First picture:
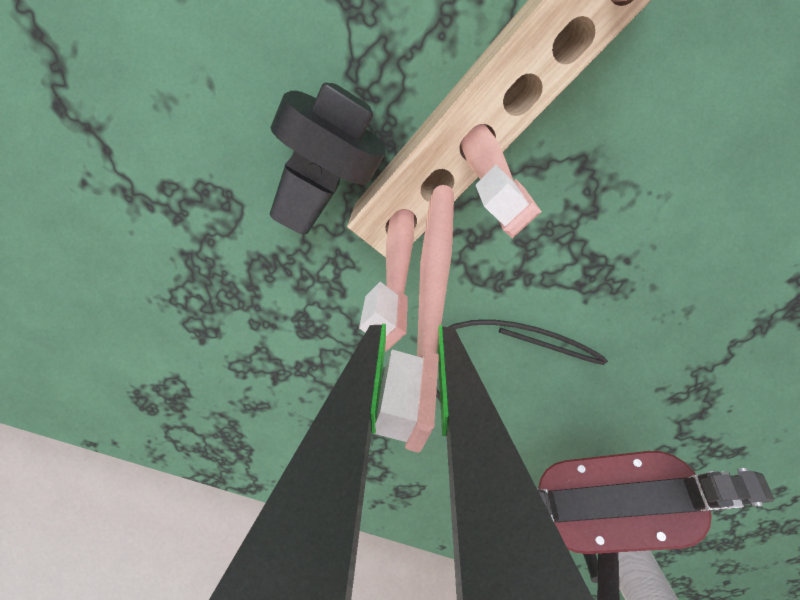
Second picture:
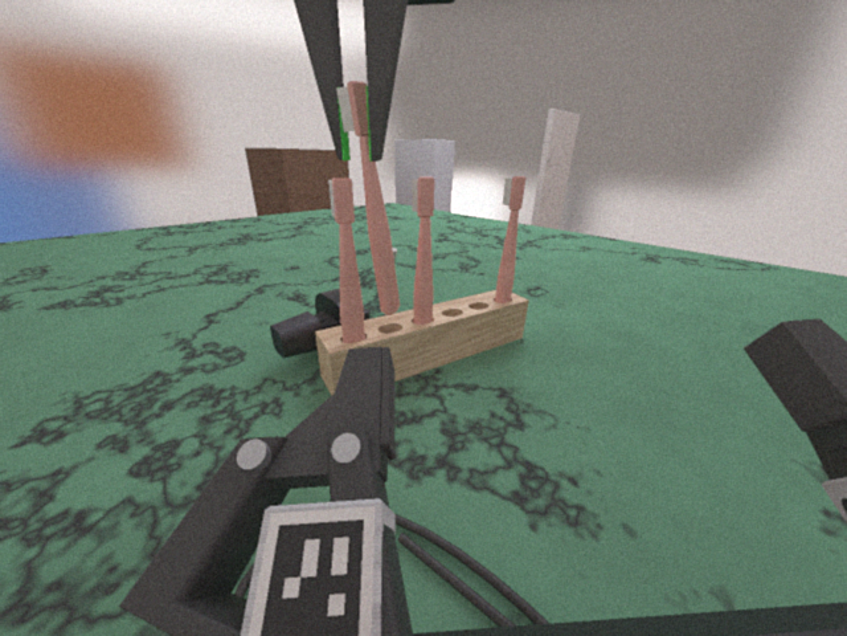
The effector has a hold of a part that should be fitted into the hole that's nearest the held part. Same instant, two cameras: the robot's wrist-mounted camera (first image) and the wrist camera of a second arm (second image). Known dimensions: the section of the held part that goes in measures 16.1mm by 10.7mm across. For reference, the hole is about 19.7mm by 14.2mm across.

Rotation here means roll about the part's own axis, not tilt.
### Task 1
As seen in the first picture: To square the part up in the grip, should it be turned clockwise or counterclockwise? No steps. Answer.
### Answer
counterclockwise
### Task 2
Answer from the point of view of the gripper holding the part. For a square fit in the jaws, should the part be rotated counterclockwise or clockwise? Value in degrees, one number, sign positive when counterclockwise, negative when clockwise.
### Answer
15
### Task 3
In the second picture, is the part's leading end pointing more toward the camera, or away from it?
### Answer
away
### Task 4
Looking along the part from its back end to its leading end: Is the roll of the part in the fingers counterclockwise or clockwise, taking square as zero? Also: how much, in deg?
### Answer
15° clockwise
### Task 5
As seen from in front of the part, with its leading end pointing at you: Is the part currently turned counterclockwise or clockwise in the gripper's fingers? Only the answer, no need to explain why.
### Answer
counterclockwise
